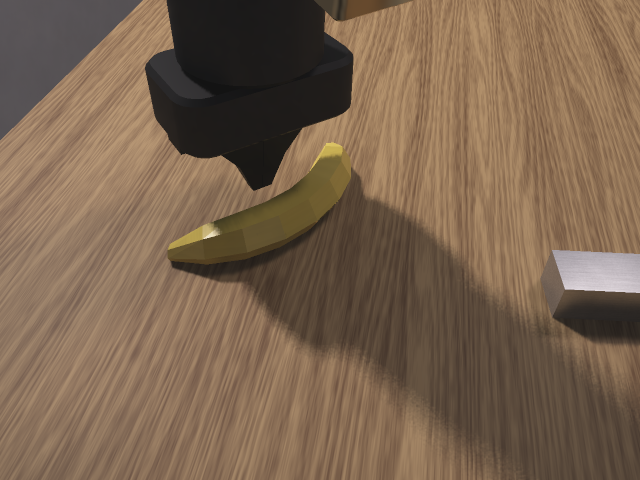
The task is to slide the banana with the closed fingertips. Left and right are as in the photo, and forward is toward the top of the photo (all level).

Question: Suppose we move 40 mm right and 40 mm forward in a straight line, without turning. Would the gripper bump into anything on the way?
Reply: Yes.
